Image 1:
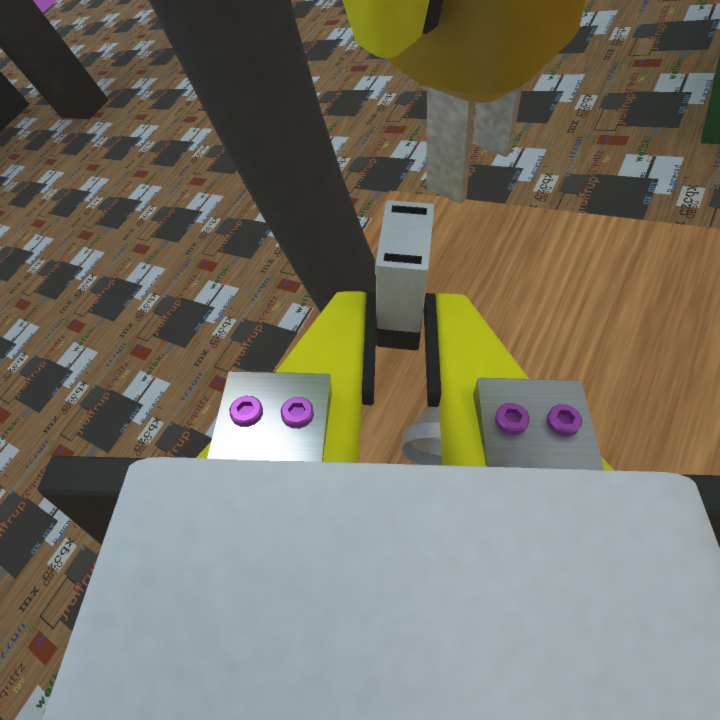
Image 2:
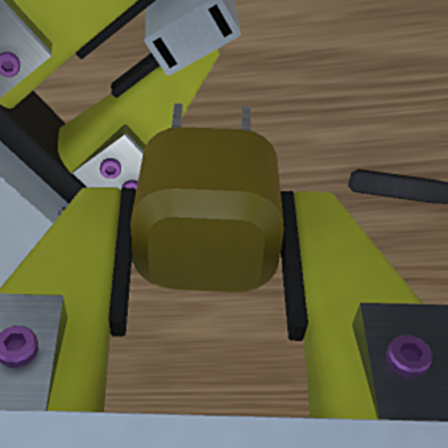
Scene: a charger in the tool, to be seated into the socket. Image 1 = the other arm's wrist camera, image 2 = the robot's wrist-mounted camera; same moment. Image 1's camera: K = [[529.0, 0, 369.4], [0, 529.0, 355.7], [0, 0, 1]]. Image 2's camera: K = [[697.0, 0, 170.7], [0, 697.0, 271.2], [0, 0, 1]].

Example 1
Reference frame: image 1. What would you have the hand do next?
Swing the charger's rear end 3.9 degrees right and 2.3 degrees to the far side, pivoting on its tip. Turn it 31.6 degrees counterclockwise, as seen from its rear end. Move the charger 0.009 m left and 0.002 m to the far side. Then guide it straight in.
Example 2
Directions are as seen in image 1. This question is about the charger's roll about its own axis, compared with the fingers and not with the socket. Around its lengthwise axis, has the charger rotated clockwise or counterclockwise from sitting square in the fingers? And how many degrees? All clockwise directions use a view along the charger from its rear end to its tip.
0.1 degrees clockwise
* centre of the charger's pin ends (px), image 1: (469, 171)
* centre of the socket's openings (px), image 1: (406, 233)
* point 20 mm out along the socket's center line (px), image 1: (411, 137)
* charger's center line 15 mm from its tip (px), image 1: (477, 79)
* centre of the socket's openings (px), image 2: (192, 37)
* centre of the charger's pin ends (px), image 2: (211, 118)
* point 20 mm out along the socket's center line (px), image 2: (195, 87)
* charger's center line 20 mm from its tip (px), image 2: (208, 176)
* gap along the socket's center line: 0.016 m
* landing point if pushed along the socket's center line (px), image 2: (207, 78)
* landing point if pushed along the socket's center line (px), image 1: (456, 244)
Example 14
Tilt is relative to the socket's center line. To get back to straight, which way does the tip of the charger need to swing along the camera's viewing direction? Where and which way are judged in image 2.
Toward the camera
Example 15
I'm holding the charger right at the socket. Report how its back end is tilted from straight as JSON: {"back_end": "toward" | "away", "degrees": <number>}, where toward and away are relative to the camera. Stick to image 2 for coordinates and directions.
{"back_end": "toward", "degrees": 2.6}
